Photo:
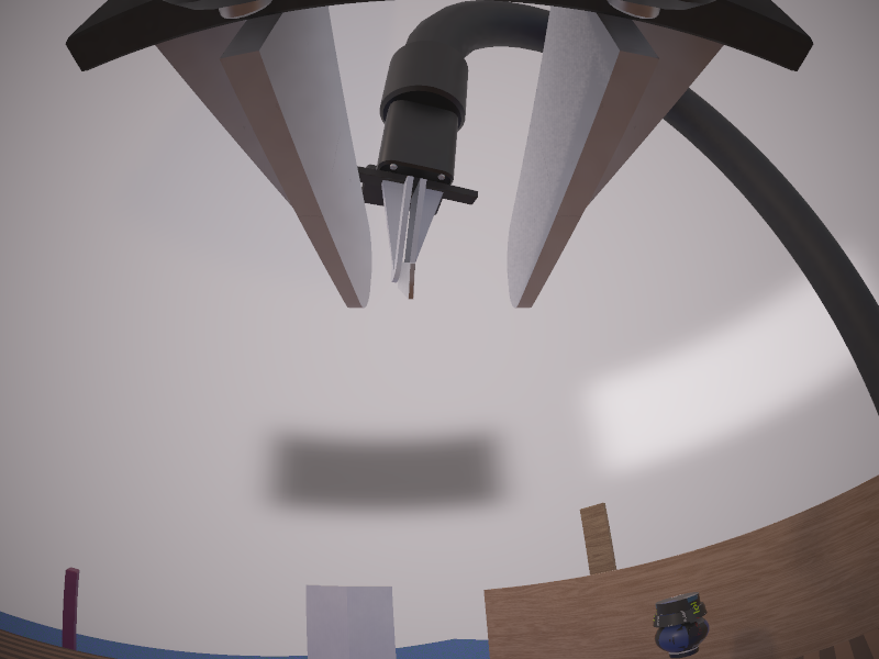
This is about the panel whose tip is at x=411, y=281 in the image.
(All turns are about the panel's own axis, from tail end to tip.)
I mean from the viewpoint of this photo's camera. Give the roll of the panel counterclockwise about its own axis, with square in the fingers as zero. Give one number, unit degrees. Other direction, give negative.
+7.3
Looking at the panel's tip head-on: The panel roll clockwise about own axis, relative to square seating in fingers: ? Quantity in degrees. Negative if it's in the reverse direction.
-7.3
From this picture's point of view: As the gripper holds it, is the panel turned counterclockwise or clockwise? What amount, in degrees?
Counterclockwise, 7.3 degrees
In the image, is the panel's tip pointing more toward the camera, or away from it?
Toward
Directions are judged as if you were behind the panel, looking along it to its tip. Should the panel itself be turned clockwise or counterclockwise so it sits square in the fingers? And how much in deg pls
Counterclockwise, 7.3 degrees
